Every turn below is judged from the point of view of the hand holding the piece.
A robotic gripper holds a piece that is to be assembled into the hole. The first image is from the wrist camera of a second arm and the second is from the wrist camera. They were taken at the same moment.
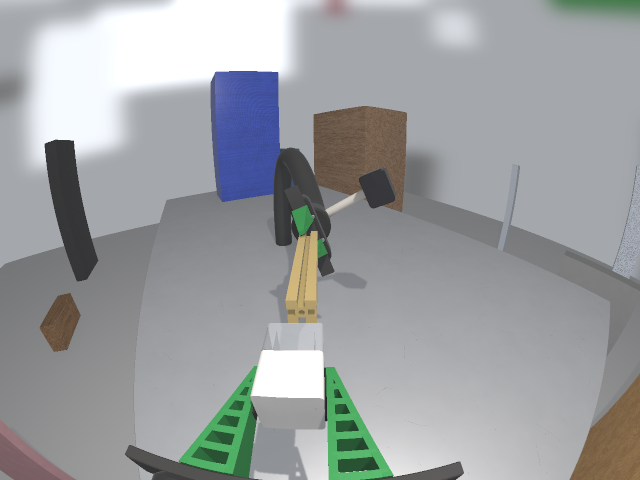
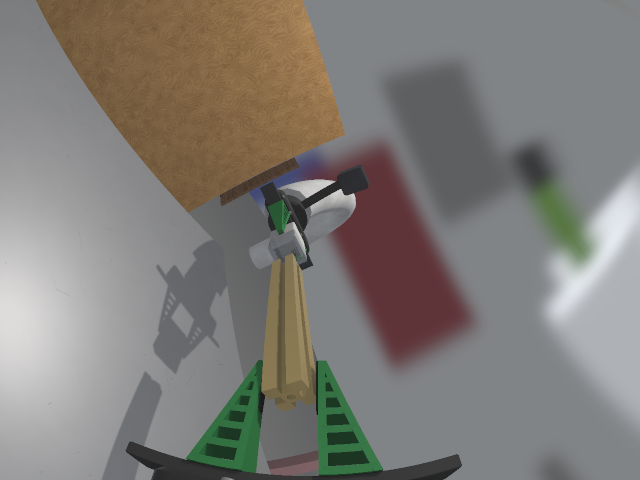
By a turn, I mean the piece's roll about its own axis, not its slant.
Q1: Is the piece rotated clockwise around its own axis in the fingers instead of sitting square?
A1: no
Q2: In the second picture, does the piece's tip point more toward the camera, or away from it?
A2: away
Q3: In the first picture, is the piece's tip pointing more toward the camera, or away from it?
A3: toward
